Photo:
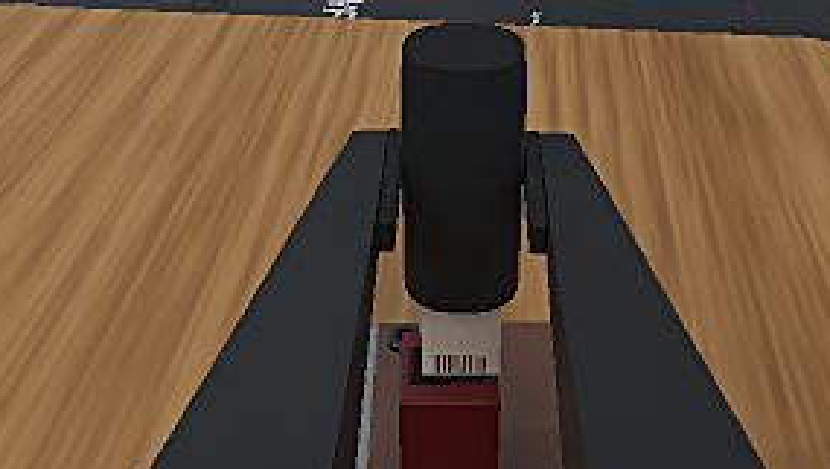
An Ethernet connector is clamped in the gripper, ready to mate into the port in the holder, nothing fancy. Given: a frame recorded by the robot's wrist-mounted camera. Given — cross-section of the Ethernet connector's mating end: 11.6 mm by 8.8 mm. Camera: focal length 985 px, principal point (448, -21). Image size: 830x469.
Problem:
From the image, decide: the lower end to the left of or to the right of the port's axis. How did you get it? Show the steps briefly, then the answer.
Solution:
Lower end at (460, 358), port at (448, 364)
Gap along the axis ≈ 0.3 mm
Pushed straight in, it lands at (460, 360)
Its miss has a component of 11.8 px to the right
Scale that way ≈ 6.54 px/mm
Offset = 11.8 / 6.54 = 1.8 mm
Final answer: Right

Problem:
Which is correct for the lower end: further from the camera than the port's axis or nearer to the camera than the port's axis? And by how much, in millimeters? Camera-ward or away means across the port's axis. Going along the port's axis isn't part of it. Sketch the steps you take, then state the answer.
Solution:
Lower end at (460, 358), port at (448, 364)
Gap along the axis ≈ 0.3 mm
Pushed straight in, it lands at (460, 360)
Its miss has a component of 4.8 px further from the camera
Scale that way ≈ 5.07 px/mm
Offset = 4.8 / 5.07 = 0.9 mm
Final answer: 0.9 mm further

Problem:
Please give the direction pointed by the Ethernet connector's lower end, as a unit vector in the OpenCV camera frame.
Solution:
[0.00, 0.91, 0.42]
